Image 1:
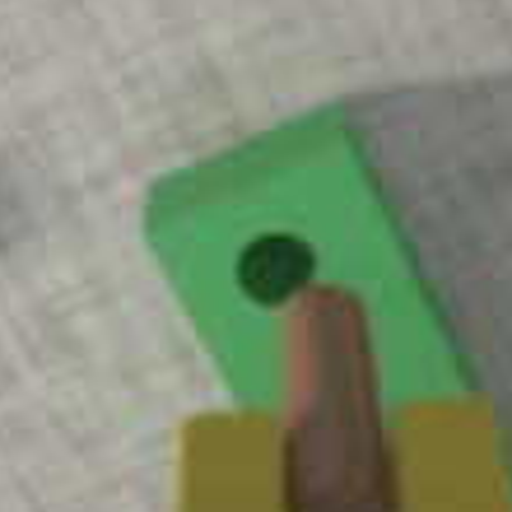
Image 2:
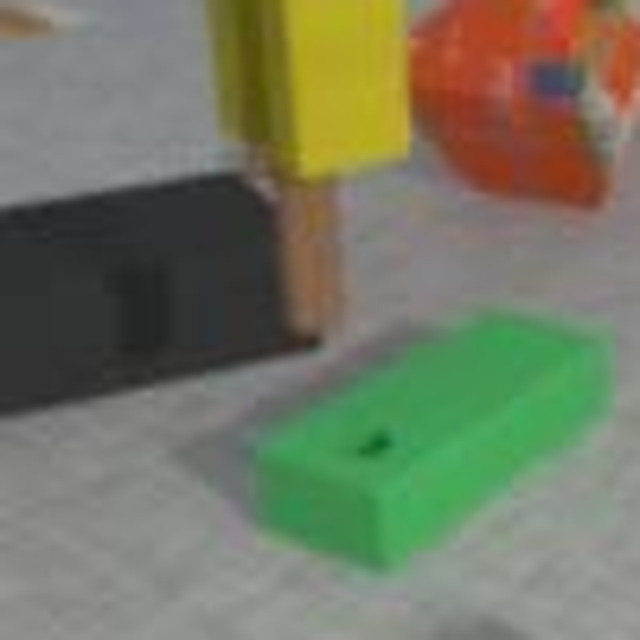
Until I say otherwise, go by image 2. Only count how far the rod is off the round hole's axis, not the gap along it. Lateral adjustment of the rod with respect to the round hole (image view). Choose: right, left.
Right
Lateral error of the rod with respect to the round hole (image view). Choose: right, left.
Left
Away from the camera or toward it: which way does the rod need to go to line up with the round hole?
toward
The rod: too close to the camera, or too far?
Too far
